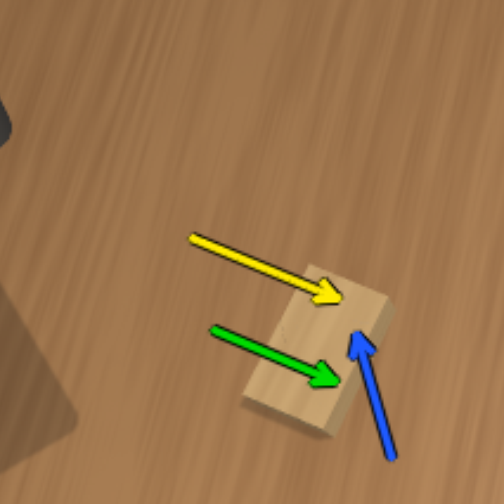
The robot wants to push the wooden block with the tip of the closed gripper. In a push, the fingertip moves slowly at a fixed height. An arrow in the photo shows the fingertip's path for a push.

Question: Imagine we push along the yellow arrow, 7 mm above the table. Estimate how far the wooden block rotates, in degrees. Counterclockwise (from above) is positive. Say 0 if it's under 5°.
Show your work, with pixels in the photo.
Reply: The push goes from [192, 238] to [336, 298].
In the photo, it goes mostly right.
The center of mass is at [322, 351].
The push's line passes above the center of mass.
Pushing right, above the center of mass, turns it clockwise.
Answer: -32
